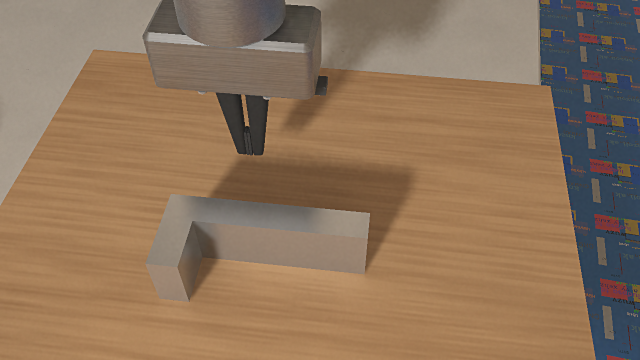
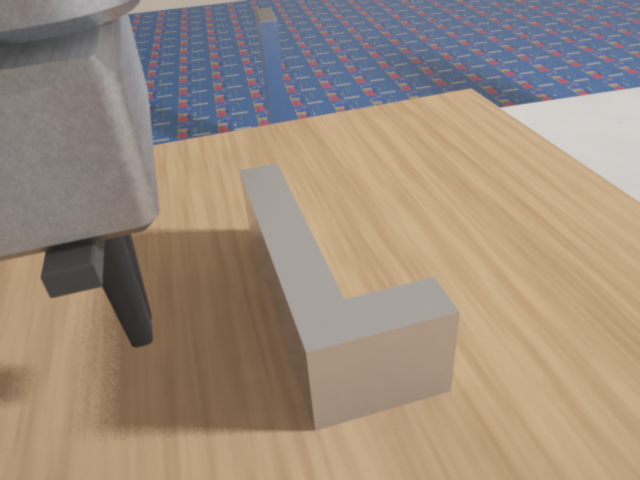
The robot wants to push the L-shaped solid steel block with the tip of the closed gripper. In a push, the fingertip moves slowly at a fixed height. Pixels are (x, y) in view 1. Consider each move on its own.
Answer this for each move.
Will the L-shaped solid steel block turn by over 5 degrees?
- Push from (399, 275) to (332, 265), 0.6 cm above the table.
No
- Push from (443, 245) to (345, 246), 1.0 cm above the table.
No
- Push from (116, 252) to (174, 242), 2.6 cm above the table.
No
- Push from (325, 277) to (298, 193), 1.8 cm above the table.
Yes
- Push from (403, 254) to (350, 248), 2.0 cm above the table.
No
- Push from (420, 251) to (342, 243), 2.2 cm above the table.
No
